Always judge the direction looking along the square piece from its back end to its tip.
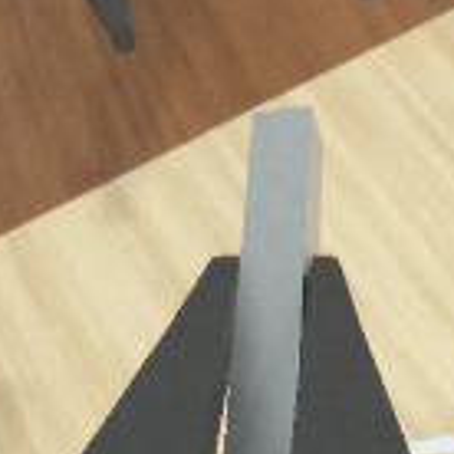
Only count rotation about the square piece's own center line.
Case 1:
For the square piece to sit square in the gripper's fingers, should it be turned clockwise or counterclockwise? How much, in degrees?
9° clockwise
